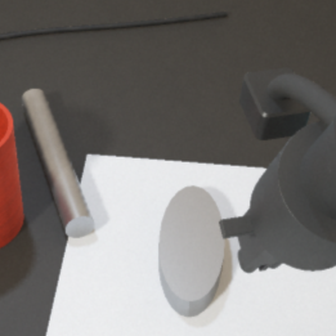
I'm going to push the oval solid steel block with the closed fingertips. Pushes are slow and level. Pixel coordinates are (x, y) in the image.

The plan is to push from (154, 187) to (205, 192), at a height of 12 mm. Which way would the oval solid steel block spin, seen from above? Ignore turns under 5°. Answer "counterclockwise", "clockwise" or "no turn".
clockwise
